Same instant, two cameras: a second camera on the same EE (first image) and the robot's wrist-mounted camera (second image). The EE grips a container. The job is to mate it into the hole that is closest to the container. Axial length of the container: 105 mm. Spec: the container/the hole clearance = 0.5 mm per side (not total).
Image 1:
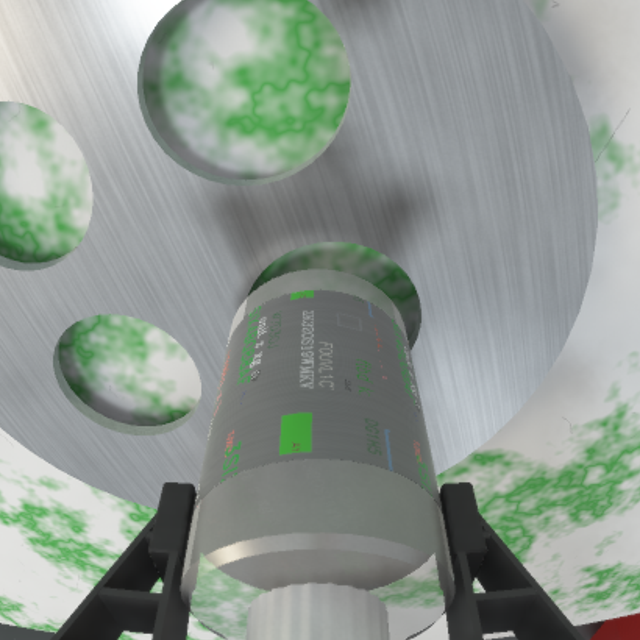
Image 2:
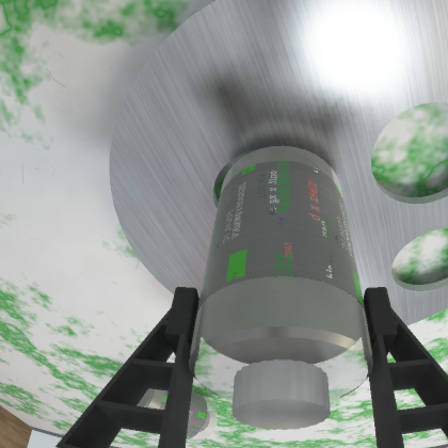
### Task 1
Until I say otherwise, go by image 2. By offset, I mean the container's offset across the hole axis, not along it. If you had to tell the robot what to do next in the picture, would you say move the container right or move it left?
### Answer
I'd say move it left.
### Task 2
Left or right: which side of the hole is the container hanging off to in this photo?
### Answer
right
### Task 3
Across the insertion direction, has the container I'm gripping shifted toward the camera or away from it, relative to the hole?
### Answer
It has shifted toward the camera.
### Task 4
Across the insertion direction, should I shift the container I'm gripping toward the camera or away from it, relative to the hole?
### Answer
I should shift it away from the camera.
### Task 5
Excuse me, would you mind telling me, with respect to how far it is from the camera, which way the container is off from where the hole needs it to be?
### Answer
Too near the camera
